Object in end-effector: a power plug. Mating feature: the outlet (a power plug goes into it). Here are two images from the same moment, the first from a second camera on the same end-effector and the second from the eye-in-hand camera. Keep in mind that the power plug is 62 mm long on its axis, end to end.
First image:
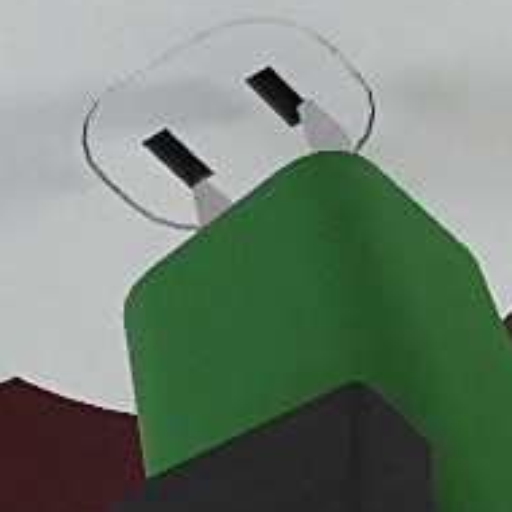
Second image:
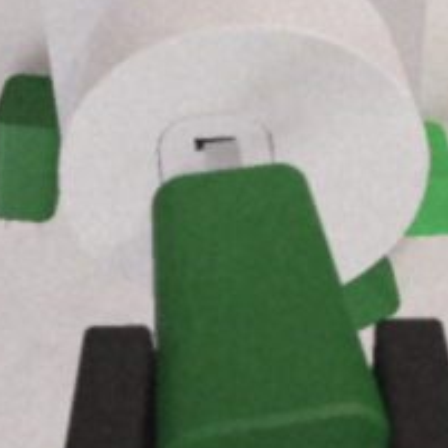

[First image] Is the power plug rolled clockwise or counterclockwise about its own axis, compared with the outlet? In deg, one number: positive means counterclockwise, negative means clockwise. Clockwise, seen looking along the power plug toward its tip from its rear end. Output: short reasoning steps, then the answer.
Across its tip, its midline runs from (211, 201) to (327, 112)
Matched to the outlet, that would run from (211, 201) to (327, 112)
So it's rolled about 0°
So: 0
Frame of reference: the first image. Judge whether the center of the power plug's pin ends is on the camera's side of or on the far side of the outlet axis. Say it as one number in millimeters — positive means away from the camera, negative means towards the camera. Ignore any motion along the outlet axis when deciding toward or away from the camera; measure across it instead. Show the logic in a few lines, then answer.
The first image: tip at (269, 156), outlet at (229, 127)
The second image: tip at (222, 173), outlet at (216, 169)
Let g be the gap along the axis, d the offset away from the first image's camera, and s the offset to the right in the first image
s ≈ 3.9 mm
In the first image it looks 2.7 mm out along the axis: 0.7 g + 0.71 d - 0.01 s = 2.7
In the second image it looks 1.2 mm across the axis (right is positive): 0.82 d + 0.57 s = 1.2
Solving: g = 5.2 mm, d = -1.2 mm
So: -1.2
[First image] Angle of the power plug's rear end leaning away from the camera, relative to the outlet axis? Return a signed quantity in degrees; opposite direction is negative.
-1
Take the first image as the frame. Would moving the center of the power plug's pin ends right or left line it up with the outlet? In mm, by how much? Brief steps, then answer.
Tip at (269, 156), outlet at (229, 127)
Gap along the axis ≈ 5.2 mm
Pushed straight in, it lands at (268, 116)
Its miss has a component of 39.4 px right
Scale that way ≈ 10.13 px/mm
Offset = 39.4 / 10.13 = 3.9 mm
So: Left, 3.9 mm
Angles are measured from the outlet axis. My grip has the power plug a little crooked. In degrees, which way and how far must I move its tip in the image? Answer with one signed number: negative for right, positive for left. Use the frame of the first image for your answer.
-11°
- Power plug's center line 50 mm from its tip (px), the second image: (264, 416)
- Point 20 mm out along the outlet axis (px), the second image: (217, 257)
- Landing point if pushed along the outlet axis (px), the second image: (222, 153)
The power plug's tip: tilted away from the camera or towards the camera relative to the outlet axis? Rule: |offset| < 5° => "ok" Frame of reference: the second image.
Away
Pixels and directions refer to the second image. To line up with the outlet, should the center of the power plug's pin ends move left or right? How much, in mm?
Left, 1.2 mm
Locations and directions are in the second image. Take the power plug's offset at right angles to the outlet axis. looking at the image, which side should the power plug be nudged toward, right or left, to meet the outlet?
left
